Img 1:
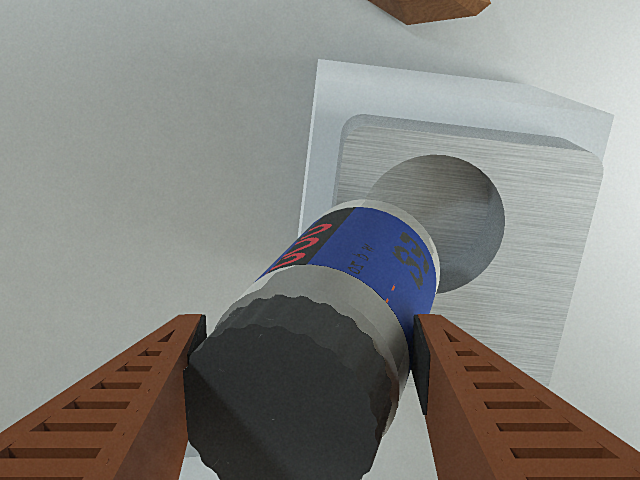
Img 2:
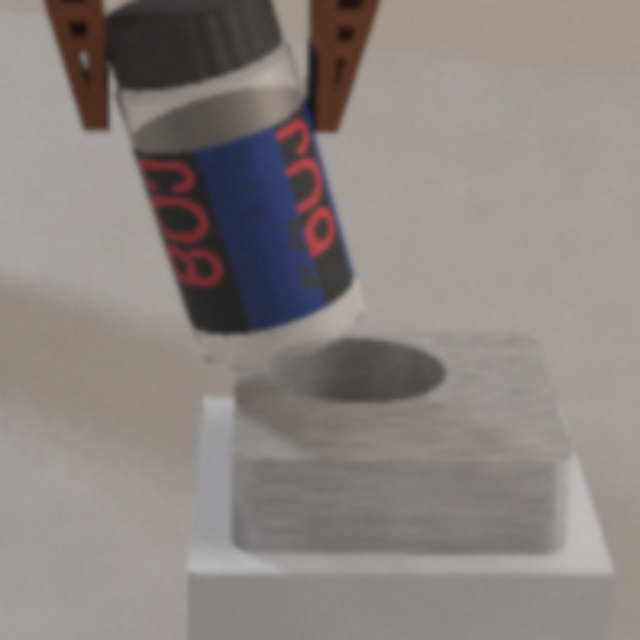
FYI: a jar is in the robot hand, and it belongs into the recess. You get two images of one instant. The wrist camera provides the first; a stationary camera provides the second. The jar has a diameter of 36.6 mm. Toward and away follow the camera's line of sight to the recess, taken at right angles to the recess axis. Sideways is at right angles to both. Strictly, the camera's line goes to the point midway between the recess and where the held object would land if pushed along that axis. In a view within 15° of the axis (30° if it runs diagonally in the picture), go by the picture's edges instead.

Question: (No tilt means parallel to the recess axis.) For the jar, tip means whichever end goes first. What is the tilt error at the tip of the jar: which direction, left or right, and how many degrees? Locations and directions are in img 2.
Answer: Right, 16°

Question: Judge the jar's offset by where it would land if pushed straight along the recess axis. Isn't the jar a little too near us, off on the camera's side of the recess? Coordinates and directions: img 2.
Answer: Yes

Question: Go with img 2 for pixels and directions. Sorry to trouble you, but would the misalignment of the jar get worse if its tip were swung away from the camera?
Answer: Yes

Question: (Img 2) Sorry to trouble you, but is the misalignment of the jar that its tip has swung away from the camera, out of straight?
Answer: Yes

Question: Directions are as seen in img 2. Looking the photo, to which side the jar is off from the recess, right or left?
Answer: Left

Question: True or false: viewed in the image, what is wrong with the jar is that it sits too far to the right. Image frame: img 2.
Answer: False

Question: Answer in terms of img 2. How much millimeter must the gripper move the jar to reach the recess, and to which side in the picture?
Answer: 16.2 mm to the right
